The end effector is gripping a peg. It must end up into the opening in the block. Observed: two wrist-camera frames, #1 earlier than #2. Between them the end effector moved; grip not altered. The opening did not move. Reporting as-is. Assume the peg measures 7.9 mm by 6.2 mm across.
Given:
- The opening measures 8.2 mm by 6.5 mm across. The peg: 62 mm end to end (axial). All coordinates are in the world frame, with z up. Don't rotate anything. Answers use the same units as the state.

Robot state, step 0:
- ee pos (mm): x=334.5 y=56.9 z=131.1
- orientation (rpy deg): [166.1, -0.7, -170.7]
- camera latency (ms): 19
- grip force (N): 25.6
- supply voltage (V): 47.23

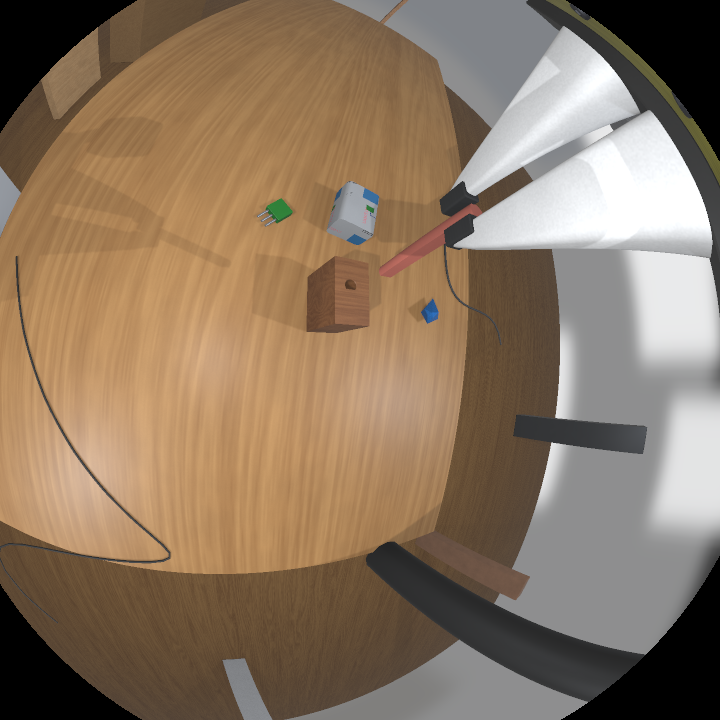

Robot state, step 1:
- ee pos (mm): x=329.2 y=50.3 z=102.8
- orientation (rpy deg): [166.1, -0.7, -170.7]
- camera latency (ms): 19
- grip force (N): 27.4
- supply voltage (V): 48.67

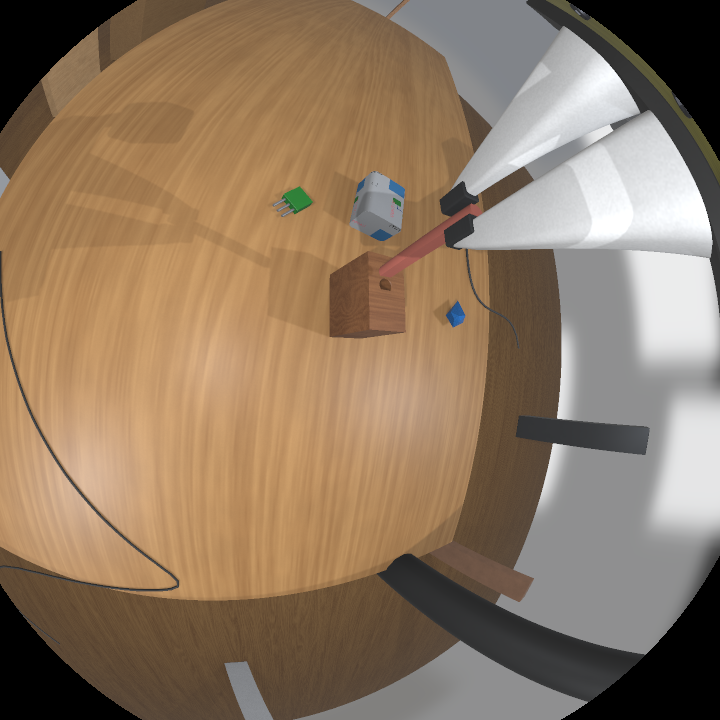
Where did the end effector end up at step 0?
x=334.5 y=56.9 z=131.1

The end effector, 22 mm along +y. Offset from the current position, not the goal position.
x=0.0 y=22.0 z=0.0
